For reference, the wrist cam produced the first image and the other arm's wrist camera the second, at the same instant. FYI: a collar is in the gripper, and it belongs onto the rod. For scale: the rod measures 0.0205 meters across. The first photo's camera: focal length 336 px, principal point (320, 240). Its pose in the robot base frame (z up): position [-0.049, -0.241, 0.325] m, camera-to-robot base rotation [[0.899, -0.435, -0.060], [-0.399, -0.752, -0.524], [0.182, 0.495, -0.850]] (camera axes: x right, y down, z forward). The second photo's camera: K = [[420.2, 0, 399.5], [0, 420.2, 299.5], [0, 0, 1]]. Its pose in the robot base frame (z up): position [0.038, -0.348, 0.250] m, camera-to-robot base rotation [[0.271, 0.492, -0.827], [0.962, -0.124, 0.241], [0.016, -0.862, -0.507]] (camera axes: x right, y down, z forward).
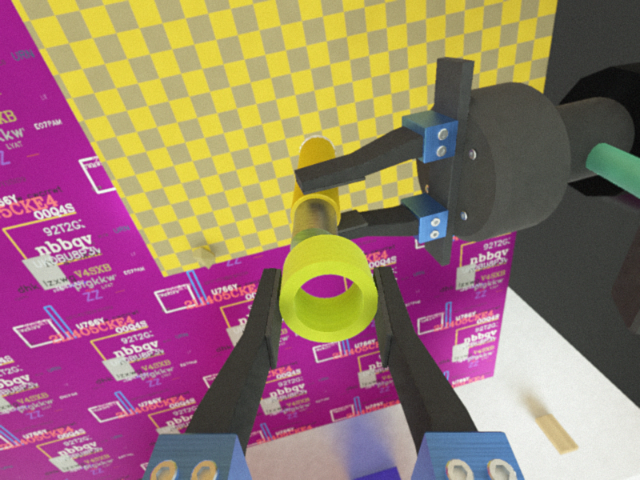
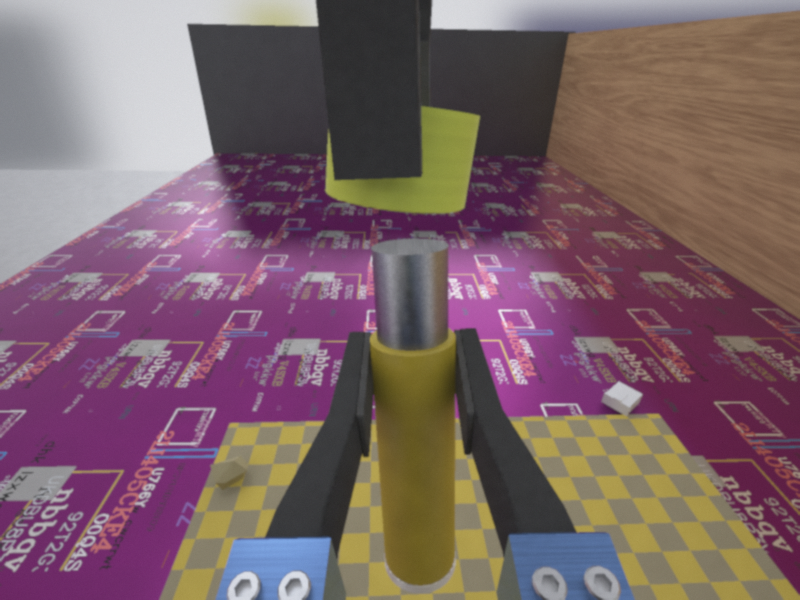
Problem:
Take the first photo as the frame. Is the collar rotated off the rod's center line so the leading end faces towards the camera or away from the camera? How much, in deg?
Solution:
9 deg away

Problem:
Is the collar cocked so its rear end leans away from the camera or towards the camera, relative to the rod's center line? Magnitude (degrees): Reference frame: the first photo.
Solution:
9 deg towards

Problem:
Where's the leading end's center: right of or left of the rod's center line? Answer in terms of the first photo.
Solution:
Right

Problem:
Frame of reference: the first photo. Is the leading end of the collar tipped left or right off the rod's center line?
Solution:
Left

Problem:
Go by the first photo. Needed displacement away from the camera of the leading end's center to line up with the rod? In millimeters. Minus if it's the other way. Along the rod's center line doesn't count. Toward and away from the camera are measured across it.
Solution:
-2.5

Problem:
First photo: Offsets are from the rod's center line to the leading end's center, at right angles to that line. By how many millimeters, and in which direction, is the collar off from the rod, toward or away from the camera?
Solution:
2.5 mm away from the camera

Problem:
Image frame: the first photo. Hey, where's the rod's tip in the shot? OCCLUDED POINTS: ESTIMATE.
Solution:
(314, 248)

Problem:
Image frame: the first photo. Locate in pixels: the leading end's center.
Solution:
(325, 273)

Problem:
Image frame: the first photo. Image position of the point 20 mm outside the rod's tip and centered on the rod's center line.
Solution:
(313, 280)

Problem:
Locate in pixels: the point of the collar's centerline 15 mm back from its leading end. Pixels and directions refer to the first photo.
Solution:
(328, 295)

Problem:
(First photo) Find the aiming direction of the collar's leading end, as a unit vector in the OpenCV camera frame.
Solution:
[-0.03, -0.44, 0.90]

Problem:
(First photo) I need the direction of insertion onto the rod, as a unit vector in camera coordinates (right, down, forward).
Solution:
[0.01, -0.57, 0.82]

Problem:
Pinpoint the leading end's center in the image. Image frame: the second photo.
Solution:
(395, 198)

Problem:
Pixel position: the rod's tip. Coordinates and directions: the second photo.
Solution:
(409, 246)

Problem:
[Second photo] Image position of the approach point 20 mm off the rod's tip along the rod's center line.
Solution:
(407, 167)

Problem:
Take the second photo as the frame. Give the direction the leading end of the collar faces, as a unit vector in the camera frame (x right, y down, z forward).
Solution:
[-0.11, 0.92, 0.38]

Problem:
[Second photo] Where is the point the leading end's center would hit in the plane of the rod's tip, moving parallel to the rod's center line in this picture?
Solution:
(397, 250)

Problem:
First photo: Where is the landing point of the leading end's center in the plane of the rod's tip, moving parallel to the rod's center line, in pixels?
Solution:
(325, 253)
